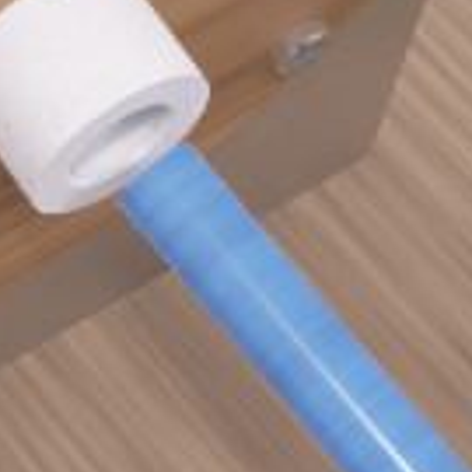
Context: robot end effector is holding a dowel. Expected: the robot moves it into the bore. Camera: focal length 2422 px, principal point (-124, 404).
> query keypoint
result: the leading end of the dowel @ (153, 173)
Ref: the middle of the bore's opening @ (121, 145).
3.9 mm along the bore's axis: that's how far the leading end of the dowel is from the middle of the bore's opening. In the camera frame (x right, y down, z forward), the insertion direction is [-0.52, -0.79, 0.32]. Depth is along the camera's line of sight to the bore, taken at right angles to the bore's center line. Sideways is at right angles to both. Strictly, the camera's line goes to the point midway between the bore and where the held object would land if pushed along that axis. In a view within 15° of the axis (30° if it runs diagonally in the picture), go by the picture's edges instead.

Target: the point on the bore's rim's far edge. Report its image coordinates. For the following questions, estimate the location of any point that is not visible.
(132, 161)

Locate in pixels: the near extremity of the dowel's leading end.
(148, 165)

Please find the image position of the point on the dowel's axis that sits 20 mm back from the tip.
(291, 336)

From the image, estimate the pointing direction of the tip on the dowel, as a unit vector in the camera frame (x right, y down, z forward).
[-0.61, -0.77, 0.20]

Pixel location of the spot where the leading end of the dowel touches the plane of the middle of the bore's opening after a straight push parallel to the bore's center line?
(130, 141)

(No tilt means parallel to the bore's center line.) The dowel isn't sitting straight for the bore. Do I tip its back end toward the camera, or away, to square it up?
Toward

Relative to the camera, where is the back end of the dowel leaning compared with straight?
Away from the camera
